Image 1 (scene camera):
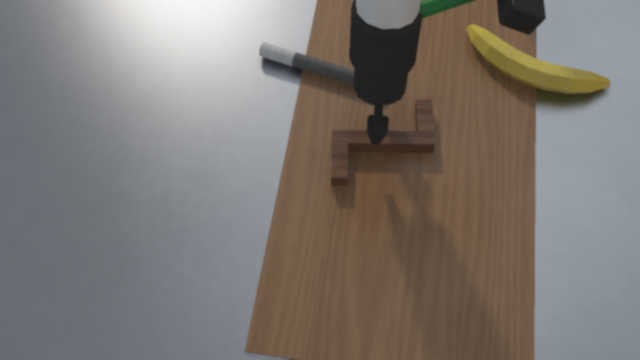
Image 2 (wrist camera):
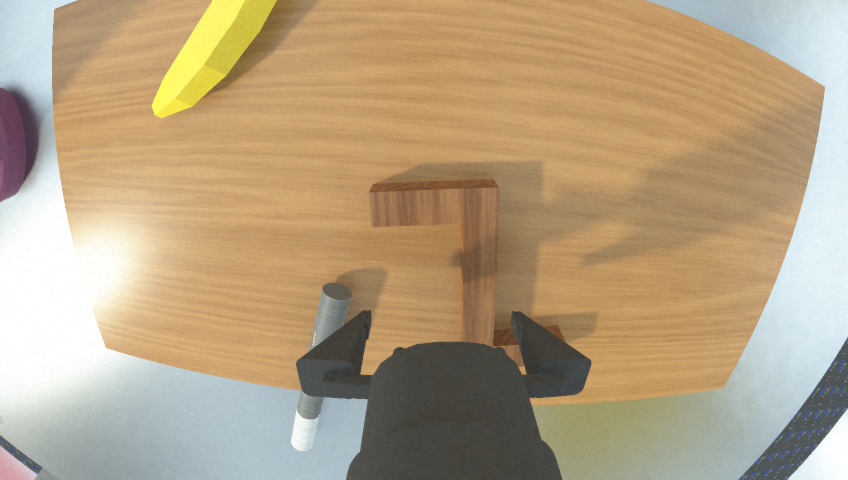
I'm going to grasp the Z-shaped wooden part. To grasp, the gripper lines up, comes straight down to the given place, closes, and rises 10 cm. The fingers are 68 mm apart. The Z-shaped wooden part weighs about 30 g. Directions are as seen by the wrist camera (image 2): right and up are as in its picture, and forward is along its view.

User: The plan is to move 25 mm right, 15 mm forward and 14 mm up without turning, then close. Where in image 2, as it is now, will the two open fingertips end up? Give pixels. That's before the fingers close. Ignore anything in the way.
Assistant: (422, 283) and (549, 283)

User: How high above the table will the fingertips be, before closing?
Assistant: 8 mm

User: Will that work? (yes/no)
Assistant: yes
